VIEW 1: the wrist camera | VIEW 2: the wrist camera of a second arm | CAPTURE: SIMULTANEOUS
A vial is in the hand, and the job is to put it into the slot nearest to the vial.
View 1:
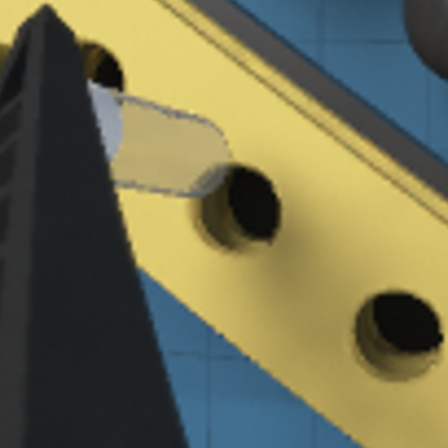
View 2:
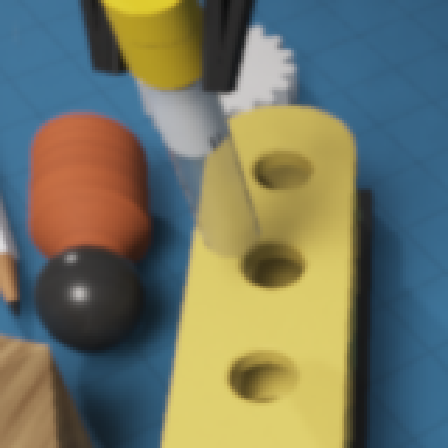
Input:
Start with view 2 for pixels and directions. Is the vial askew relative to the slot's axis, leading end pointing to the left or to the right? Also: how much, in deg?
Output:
5° right
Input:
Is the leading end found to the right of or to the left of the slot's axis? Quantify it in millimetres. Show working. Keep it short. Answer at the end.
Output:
Leading end at (232, 236), slot at (273, 264)
Gap along the axis ≈ 12.7 mm
Pushed straight in, it lands at (241, 285)
Its miss has a component of 35.4 px to the left
Scale that way ≈ 5.22 px/mm
Offset = 35.4 / 5.22 = 6.8 mm
Answer: 6.8 mm left
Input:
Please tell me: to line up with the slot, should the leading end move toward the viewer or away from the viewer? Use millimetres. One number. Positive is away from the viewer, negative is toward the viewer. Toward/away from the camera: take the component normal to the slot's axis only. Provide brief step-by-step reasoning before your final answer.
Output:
View 2: leading end at (232, 236), slot at (273, 264)
View 1: leading end at (194, 157), slot at (232, 211)
Let g be the gap along the axis, d the offset away from view 2's camera, and s the offset to the right in view 2
s ≈ -6.8 mm
In view 2 it looks 5.7 mm out along the axis: 0.71 g + 0.7 d + 0.02 s = 5.7
In view 1 it looks 2.1 mm out along the axis: 0.31 g - 0.64 d + 0.7 s = 2.1
Solving: g = 12.7 mm, d = -4.6 mm
Answer: +4.6
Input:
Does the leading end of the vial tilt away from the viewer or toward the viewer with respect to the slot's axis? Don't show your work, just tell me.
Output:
Away
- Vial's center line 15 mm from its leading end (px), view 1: (138, 144)
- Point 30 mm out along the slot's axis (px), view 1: (155, 239)
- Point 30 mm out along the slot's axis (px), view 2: (255, 137)
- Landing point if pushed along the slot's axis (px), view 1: (224, 151)
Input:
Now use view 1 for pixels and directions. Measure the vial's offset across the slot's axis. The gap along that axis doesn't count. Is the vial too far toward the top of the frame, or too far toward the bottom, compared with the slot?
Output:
Too far toward the top
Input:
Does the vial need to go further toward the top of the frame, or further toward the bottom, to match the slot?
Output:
Further toward the bottom
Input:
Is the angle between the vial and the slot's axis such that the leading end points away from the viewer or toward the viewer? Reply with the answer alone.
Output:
Toward
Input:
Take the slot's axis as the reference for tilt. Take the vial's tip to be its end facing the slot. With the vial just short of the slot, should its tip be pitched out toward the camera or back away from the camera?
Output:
Back away from the camera
